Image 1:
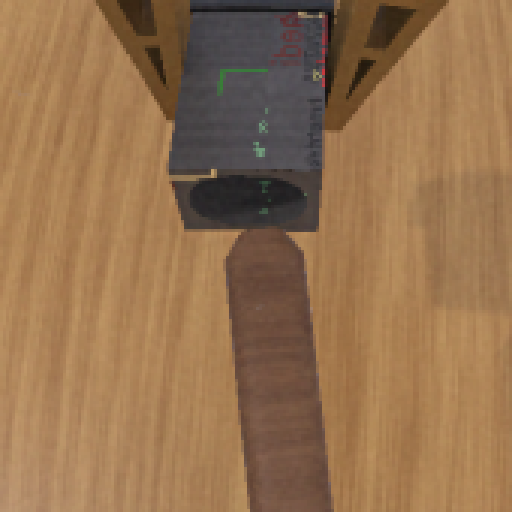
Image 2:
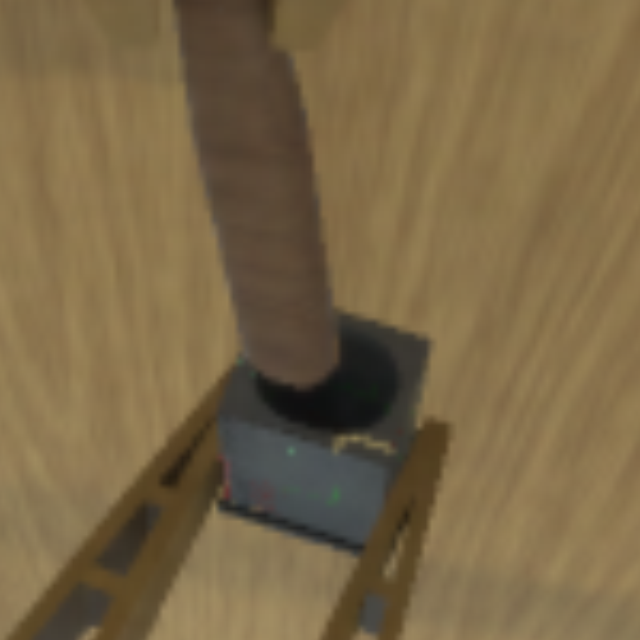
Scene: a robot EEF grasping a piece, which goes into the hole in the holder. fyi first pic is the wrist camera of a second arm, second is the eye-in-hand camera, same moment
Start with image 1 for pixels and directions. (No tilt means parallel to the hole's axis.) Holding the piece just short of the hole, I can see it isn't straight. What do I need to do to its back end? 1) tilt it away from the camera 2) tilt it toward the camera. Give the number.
2
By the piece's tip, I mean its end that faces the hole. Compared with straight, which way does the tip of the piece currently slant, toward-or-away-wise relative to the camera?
Toward the camera
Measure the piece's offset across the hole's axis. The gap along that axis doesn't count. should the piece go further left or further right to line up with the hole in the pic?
further left
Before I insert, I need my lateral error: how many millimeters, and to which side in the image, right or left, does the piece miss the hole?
2.6 mm, right
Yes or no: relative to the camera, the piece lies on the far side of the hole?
No
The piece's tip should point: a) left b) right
b
